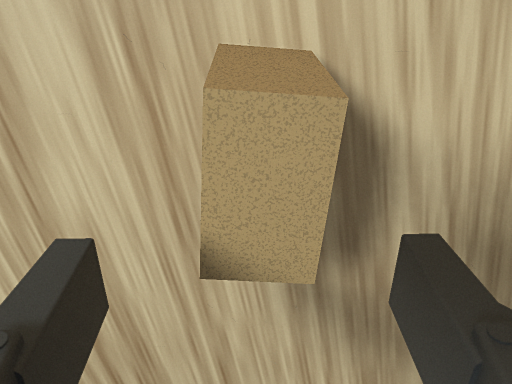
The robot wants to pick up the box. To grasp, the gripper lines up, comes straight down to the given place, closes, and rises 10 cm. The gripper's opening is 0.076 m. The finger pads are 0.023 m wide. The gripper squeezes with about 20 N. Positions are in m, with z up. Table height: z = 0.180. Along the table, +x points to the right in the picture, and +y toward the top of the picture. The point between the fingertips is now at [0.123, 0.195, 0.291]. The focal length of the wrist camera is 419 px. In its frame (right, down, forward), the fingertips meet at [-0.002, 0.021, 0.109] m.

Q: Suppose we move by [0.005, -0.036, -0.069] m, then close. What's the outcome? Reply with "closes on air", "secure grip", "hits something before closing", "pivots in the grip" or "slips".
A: secure grip

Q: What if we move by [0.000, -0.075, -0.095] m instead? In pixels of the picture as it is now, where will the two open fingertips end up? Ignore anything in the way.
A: [178, 270] and [318, 268]

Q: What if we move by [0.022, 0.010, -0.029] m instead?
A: [196, 187] and [440, 184]
